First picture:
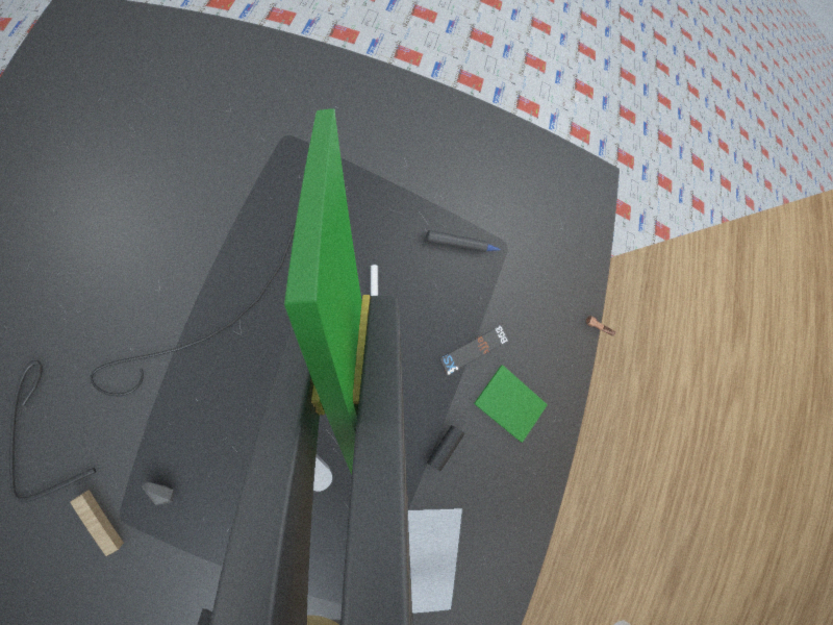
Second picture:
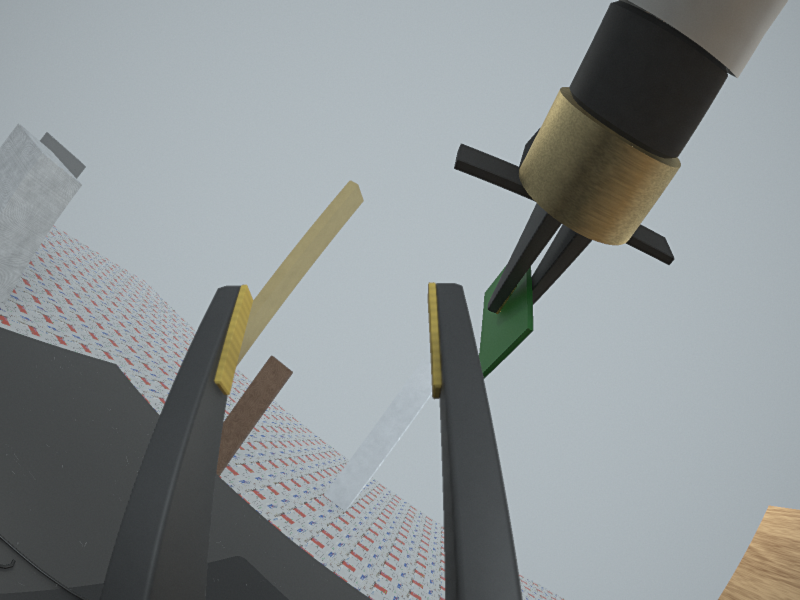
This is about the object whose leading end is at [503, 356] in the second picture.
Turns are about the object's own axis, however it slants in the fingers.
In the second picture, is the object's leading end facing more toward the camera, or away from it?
Toward
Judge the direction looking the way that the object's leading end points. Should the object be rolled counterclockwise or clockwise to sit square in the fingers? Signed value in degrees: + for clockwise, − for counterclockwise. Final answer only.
+5.8
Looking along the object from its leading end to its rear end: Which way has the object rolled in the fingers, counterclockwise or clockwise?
Clockwise
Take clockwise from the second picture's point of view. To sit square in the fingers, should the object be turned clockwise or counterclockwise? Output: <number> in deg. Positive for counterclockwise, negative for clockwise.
+5.8
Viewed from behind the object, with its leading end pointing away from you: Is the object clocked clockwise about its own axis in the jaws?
No
